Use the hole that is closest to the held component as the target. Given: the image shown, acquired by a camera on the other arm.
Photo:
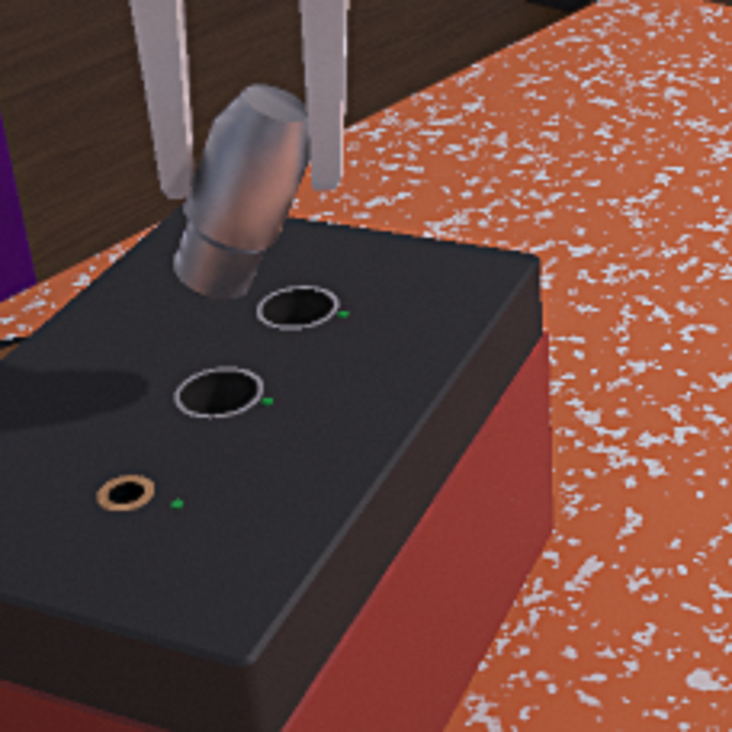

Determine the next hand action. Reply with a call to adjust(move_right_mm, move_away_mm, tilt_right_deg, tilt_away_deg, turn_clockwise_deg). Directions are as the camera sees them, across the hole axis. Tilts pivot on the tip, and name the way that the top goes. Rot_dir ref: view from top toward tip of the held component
adjust(-1.0, -3.2, -24, 8, 0)
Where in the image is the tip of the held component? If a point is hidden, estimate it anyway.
[208, 283]
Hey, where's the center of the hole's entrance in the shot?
[219, 392]
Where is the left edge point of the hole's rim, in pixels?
[179, 398]
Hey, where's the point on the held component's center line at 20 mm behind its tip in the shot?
[243, 191]
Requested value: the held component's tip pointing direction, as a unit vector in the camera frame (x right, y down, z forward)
[-0.35, 0.78, 0.52]
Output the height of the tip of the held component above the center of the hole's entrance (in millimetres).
21
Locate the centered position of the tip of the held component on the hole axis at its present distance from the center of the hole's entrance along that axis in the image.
[203, 293]
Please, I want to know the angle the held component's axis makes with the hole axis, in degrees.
25
